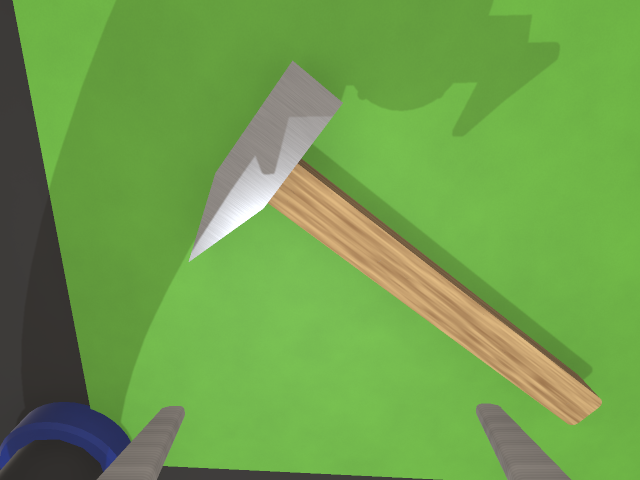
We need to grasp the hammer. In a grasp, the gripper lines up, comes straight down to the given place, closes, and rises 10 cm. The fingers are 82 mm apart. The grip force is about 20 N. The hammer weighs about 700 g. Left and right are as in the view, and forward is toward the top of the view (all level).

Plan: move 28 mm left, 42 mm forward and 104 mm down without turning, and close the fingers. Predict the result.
The fingers miss it, and close on air.

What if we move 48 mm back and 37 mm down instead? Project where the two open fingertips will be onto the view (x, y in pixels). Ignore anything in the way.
(229, 435) and (426, 434)

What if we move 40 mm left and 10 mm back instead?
(53, 436) and (332, 434)
